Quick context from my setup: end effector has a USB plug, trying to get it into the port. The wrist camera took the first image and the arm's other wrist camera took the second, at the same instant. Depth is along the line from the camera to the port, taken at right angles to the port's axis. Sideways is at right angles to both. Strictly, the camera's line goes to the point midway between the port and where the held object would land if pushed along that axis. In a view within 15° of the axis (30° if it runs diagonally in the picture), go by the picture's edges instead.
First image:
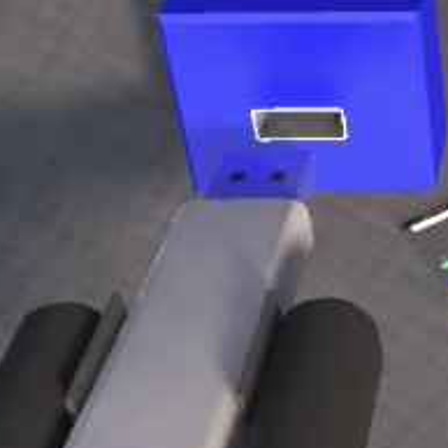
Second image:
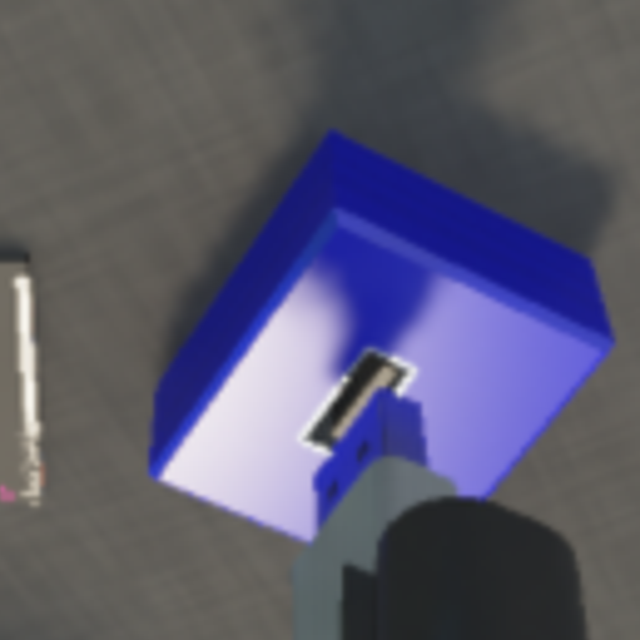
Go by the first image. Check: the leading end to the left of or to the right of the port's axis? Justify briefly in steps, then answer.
Leading end at (272, 162), port at (299, 124)
Gap along the axis ≈ 7.6 mm
Pushed straight in, it lands at (285, 127)
Its miss has a component of 12.0 px to the left
Scale that way ≈ 7.17 px/mm
Offset = 12.0 / 7.17 = 1.7 mm
Answer: Left

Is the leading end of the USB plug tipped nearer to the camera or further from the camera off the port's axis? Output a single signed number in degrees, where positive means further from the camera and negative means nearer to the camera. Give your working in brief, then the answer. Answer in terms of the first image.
Leading end at (272, 162)
30 mm back along its center line: (203, 333)
If it were straight, that would be at (206, 332)
The difference has a component of 0.9 px further from the camera
At about 6.33 px/mm, that's 0.9 / 6.33 = 0.1 mm
Its tail end leans asin(0.1 / 30) = 0° that way
Answer: 0

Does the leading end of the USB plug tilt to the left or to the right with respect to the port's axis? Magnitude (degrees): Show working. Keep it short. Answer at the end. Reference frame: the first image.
Leading end at (272, 162)
30 mm back along its center line: (203, 333)
If it were straight, that would be at (206, 332)
The difference has a component of 1.9 px to the left
At about 8.99 px/mm, that's 1.9 / 8.99 = 0.2 mm
Its tail end leans asin(0.2 / 30) = 0° that way
Answer: 0°

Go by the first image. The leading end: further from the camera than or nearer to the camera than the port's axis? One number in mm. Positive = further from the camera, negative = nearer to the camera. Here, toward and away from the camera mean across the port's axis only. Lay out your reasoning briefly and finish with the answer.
The first image: leading end at (272, 162), port at (299, 124)
The second image: leading end at (366, 439), port at (356, 405)
Let g be the gap along the axis, d the offset away from the first image's camera, and s the offset to the right in the first image
s ≈ -1.7 mm
In the first image it looks 5.8 mm out along the axis: 0.64 g + 0.77 d + 0.01 s = 5.8
In the second image it looks 3.1 mm out along the axis: 0.62 g - 0.66 d + 0.41 s = 3.1
Solving: g = 7.5 mm, d = 1.3 mm
Answer: 1.3

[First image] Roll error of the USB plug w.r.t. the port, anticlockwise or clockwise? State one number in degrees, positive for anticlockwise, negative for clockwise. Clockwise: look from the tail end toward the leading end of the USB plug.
1
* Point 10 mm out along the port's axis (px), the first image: (282, 170)
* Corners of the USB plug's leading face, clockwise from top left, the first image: (225, 149), (313, 148), (318, 174), (231, 175)
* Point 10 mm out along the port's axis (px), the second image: (360, 474)
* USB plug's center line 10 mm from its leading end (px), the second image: (372, 513)
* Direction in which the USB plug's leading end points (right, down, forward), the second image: [-0.05, -0.43, 0.90]
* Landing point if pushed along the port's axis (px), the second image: (362, 387)
